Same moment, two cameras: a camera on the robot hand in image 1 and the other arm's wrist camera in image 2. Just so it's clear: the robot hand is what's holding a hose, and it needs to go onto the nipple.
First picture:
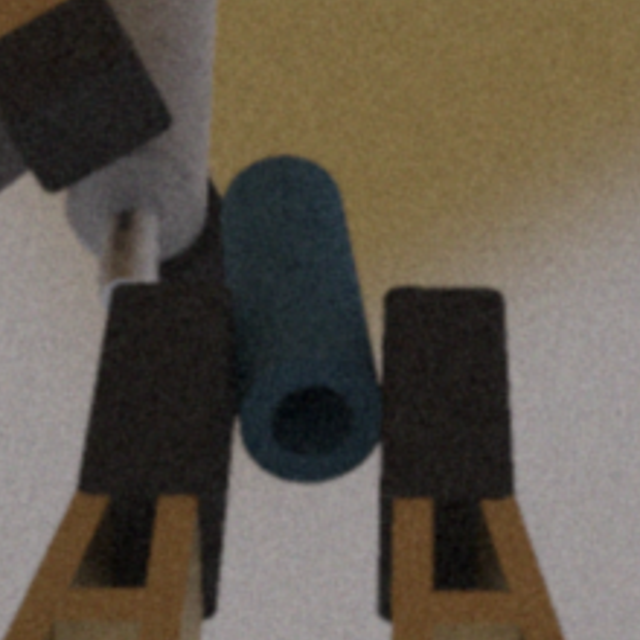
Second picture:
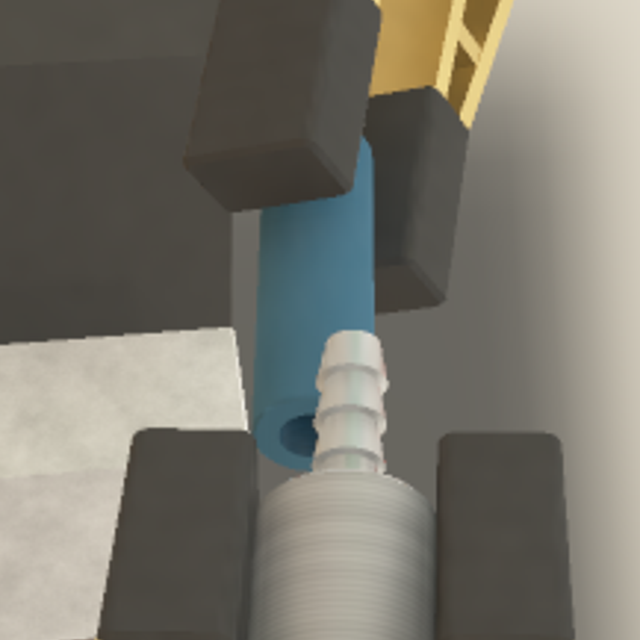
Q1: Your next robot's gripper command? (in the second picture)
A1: Swing the hose's tail end 5 degrees to the near side, pivoting on its leading end. Shift the hose 2.6 mm right and 15.5 mm to the near side. Then slide it straight on.
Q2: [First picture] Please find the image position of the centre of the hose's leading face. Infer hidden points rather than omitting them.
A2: [281, 208]
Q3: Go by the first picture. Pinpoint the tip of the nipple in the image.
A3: [125, 299]
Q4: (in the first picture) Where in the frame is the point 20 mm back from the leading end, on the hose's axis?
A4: [300, 341]
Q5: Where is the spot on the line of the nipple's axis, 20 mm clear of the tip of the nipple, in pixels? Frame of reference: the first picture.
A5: [108, 455]
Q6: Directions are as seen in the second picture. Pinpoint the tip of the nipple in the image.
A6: [353, 346]
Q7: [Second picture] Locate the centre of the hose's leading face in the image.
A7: [313, 436]
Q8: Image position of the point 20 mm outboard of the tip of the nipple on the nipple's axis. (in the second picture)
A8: [361, 131]
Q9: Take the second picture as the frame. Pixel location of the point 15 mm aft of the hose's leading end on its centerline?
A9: [315, 289]
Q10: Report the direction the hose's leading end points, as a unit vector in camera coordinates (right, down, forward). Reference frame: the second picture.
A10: [0.05, 0.70, -0.71]
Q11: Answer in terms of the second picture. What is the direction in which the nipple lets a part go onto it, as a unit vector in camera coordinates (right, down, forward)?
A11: [0.01, 0.76, -0.65]
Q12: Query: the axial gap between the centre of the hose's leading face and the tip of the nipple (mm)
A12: 2.6 mm
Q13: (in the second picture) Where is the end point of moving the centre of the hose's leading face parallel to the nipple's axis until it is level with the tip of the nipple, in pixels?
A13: [311, 464]
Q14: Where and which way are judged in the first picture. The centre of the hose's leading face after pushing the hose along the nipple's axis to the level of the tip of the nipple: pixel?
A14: [281, 191]
